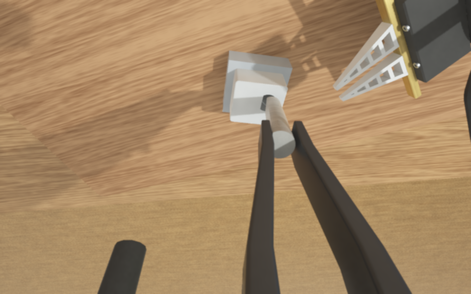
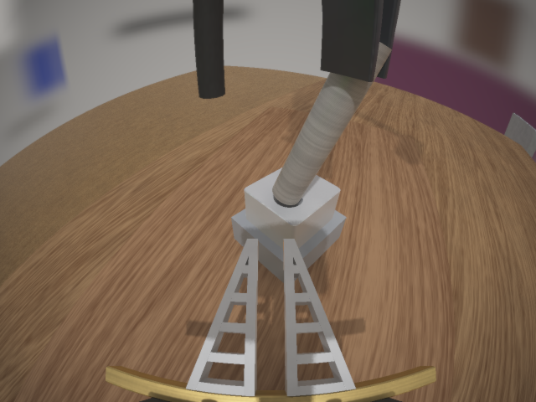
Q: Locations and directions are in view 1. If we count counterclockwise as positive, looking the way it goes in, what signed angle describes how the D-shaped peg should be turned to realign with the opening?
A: -5°

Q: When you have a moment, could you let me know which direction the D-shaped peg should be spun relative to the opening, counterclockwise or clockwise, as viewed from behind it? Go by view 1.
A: Clockwise

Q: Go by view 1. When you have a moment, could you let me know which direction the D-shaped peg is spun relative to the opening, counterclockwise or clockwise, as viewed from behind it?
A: Counterclockwise

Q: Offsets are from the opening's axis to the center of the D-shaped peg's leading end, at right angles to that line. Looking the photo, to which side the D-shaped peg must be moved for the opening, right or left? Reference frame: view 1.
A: Left

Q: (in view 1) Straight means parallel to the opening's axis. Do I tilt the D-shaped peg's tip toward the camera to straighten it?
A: Yes.

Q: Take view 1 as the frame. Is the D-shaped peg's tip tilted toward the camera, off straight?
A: No.

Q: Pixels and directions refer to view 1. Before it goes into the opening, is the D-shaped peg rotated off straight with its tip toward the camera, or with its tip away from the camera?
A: It's rotated with its tip away from the camera.
